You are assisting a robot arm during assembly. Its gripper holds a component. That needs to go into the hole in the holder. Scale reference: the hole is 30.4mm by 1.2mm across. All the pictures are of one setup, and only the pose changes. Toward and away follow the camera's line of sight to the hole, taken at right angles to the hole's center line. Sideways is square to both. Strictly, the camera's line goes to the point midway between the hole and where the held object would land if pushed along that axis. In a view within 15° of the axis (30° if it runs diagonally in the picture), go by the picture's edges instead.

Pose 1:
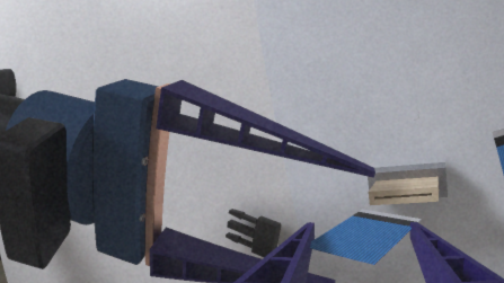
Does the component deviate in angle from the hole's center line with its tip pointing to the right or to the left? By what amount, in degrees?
right, 15°
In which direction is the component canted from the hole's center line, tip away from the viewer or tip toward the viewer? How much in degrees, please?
toward, 8°
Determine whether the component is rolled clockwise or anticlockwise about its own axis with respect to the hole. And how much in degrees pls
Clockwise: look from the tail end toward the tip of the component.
clockwise, 7°
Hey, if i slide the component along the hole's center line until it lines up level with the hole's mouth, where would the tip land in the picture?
(397, 198)

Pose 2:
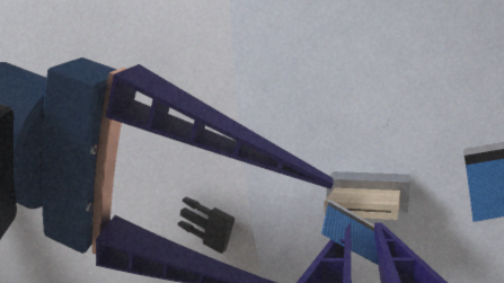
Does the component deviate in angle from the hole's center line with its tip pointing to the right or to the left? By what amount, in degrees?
left, 8°
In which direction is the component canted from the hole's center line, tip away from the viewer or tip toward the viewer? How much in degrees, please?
away, 7°
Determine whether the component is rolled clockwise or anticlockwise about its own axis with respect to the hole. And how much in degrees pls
clockwise, 31°
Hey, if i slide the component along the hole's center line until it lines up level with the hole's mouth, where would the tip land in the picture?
(360, 206)

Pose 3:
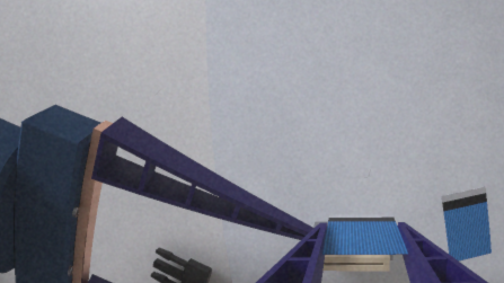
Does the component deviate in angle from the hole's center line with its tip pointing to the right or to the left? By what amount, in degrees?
0°
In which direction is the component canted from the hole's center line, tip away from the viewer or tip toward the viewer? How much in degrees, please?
0°
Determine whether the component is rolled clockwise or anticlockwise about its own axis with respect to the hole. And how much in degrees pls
anticlockwise, 1°
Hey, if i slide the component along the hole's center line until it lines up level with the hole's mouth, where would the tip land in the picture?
(360, 209)

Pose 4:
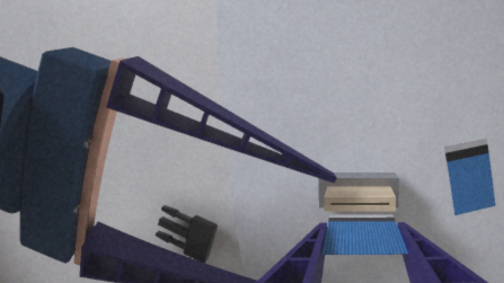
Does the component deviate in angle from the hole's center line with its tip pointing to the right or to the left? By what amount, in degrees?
0°
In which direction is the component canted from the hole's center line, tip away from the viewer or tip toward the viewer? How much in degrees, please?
0°
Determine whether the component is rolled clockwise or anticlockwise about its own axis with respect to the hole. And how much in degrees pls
0°
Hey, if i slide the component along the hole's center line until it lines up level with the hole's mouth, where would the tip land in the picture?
(360, 204)

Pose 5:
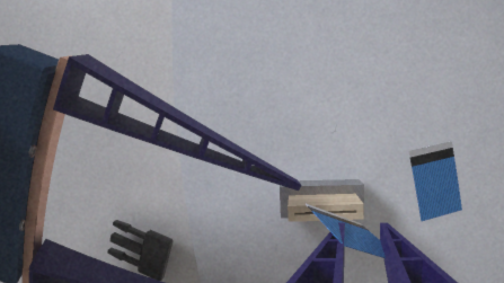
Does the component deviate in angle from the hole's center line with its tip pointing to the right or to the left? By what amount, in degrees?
left, 12°
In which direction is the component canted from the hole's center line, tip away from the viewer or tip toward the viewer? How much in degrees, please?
toward, 9°
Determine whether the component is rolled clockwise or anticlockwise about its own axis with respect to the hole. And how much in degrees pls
clockwise, 25°
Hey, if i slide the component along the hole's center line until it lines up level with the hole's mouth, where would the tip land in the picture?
(331, 209)

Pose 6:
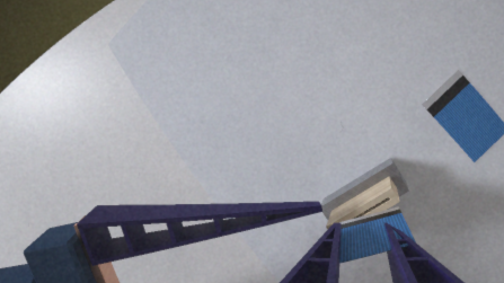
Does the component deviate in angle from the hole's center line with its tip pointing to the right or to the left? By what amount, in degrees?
left, 4°
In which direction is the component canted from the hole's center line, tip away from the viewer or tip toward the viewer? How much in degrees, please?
away, 3°
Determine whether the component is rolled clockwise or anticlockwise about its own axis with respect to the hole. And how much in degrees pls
clockwise, 17°
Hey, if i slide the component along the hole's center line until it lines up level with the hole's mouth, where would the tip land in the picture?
(368, 212)

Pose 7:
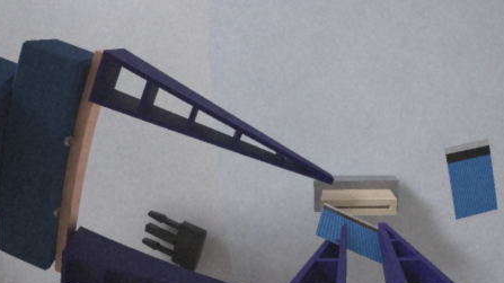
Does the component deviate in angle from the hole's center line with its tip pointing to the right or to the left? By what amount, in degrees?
right, 1°
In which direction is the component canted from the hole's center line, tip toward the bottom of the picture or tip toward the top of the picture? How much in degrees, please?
0°
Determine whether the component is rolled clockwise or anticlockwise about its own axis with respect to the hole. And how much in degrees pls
clockwise, 25°
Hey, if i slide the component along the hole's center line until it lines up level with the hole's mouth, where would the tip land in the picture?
(352, 211)
